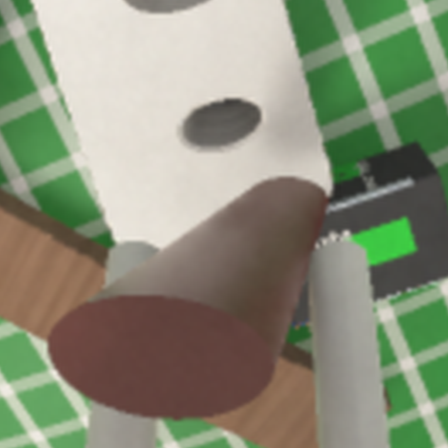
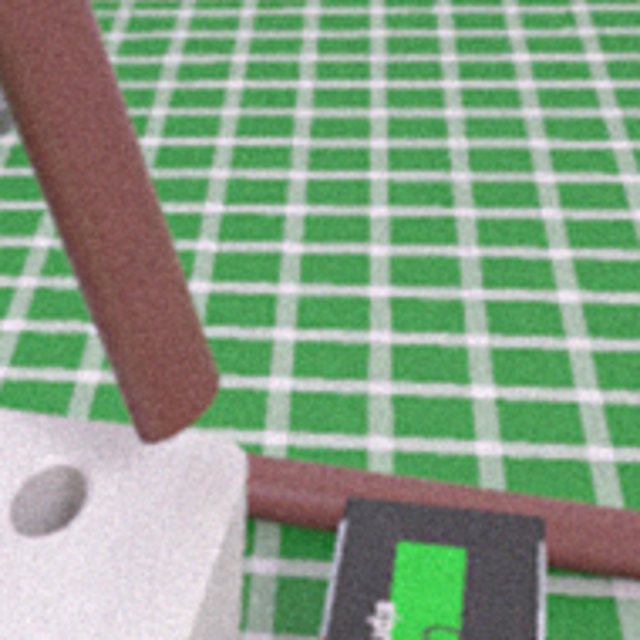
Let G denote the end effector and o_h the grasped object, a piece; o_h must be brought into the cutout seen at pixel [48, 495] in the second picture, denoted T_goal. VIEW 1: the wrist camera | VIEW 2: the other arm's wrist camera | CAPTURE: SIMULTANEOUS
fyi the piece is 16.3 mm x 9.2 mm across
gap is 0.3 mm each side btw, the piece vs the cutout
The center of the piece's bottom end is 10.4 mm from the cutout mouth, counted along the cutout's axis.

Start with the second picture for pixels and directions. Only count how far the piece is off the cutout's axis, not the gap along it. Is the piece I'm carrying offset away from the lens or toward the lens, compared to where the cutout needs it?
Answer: It's offset away from the lens.
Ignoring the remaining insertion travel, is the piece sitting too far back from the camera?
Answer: Yes.
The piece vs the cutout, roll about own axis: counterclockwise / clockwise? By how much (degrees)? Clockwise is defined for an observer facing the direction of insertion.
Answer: clockwise, 16°
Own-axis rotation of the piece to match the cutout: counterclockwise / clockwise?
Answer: counterclockwise
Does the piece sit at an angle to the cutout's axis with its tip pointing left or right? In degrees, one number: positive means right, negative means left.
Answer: +18
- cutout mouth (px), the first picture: [221, 124]
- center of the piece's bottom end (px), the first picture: [287, 199]
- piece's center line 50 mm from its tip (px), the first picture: [254, 240]
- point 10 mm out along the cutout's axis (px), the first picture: [220, 139]
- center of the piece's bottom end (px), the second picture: [178, 405]
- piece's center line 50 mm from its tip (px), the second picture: [45, 43]
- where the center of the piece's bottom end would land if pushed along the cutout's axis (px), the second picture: [178, 471]
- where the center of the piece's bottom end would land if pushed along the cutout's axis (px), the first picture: [284, 181]
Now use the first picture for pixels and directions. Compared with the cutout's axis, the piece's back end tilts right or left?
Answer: left
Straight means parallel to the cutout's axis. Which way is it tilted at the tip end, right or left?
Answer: right
